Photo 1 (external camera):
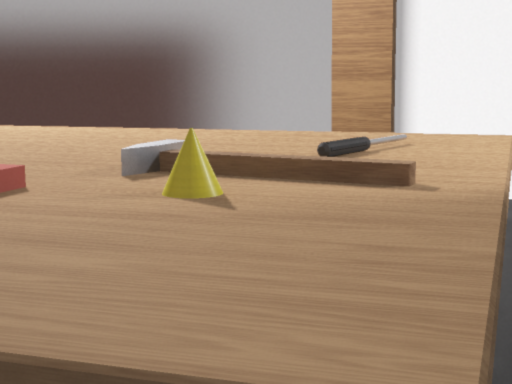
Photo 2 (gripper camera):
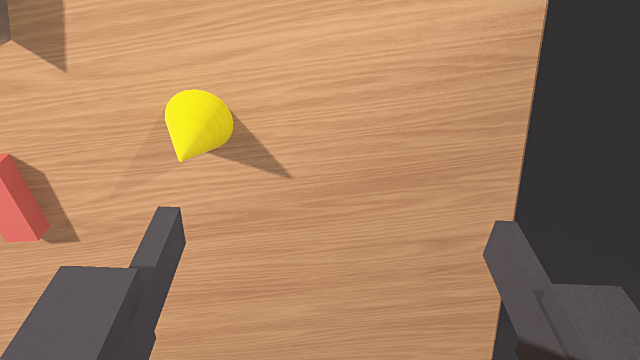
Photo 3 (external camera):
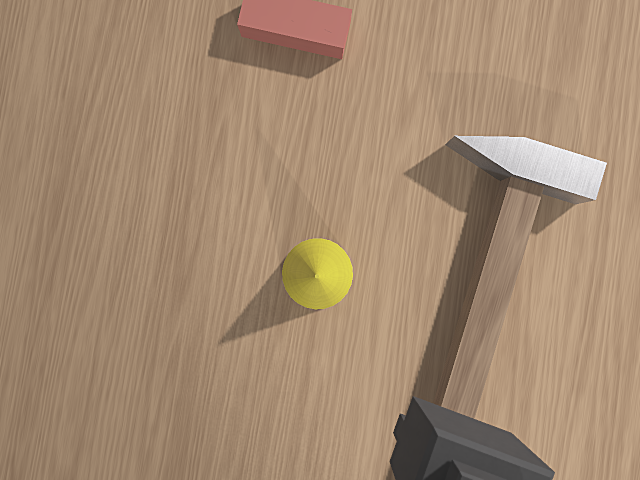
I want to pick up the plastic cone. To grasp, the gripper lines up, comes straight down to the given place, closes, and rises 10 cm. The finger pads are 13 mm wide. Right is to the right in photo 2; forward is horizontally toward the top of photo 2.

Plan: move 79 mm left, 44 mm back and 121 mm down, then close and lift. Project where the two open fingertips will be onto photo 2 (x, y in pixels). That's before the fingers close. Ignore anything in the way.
(110, 142) and (264, 150)

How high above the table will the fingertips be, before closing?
18 mm

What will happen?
It's held firmly, and lifts cleanly.

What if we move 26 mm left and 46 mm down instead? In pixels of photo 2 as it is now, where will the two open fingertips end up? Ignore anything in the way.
(143, 141) and (378, 152)

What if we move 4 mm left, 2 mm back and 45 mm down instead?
(204, 149) and (437, 160)

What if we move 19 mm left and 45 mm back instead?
(152, 326) and (405, 335)
